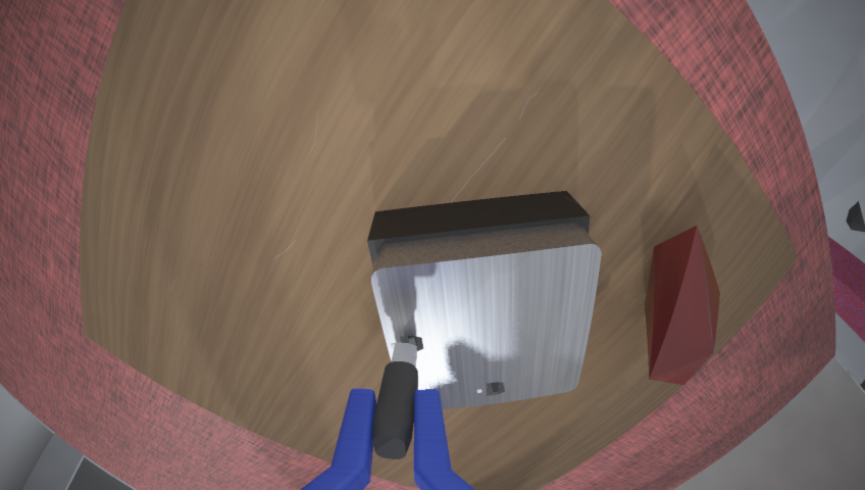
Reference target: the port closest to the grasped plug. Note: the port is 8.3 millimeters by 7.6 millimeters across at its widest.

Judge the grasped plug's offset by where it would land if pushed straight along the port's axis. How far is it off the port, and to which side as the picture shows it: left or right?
1.9 mm to the left

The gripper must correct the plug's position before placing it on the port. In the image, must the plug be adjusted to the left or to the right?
To the right
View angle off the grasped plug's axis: 44 deg
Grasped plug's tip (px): x=406, y=351

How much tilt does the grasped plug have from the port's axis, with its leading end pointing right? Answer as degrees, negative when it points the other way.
5

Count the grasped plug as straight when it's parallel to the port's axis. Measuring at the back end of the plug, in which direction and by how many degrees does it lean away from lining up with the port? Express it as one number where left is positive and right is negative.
+5°
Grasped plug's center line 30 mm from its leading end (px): x=394, y=420
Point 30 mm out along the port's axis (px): x=410, y=413

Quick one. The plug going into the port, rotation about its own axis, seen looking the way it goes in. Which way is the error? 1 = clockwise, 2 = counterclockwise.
1
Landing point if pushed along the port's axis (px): x=406, y=343
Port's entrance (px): x=412, y=344
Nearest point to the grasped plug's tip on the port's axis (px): x=412, y=351
